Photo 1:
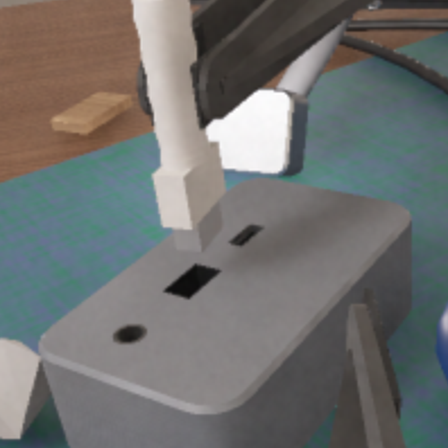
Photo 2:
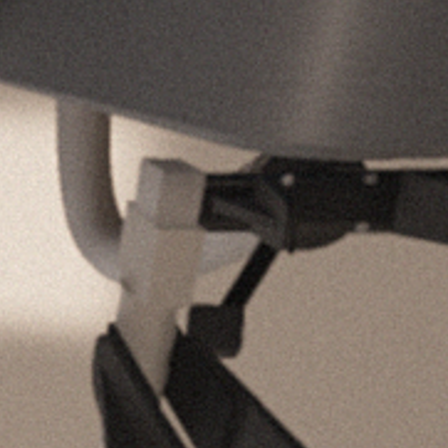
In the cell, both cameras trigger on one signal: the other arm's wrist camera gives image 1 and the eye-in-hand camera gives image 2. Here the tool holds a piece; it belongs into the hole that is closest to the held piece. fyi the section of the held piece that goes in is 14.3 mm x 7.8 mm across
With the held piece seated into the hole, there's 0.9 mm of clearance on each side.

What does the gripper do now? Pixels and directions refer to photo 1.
Turn the piece 10.7° clockwise, as seen from its tail end. Move the piece 4 mm left and 2 mm toward the camera. Then slide it straight in.
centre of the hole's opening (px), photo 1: (192, 280)
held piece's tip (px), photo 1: (200, 239)
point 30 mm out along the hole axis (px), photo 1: (175, 185)
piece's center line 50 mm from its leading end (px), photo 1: (170, 61)
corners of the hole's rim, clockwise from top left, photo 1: (161, 291), (195, 263), (222, 270), (189, 299)
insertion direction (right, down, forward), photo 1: [0.09, 0.81, 0.58]
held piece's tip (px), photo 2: (171, 164)
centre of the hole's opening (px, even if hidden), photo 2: (162, 96)
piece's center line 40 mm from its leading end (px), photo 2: (140, 352)
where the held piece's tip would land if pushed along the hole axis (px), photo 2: (182, 99)
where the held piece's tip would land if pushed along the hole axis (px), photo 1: (206, 274)

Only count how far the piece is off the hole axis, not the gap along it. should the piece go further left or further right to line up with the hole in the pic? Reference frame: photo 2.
further left

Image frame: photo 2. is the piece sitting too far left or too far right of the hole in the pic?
too far right
